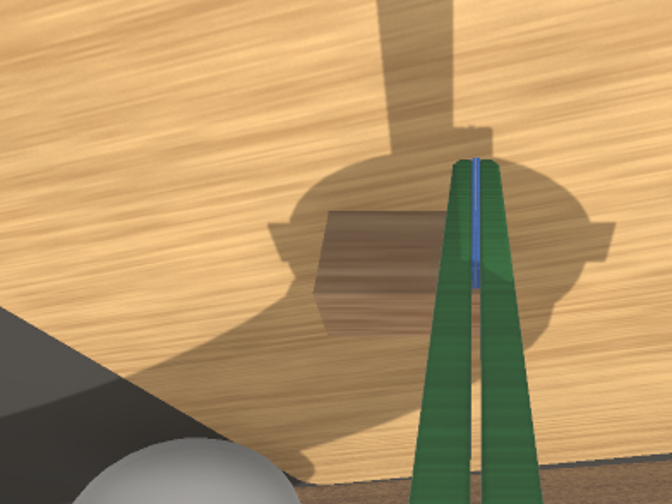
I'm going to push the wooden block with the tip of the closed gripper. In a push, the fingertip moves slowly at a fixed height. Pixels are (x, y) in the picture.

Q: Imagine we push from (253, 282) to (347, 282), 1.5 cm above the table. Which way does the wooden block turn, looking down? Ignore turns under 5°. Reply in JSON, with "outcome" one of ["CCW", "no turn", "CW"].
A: {"outcome": "no turn"}
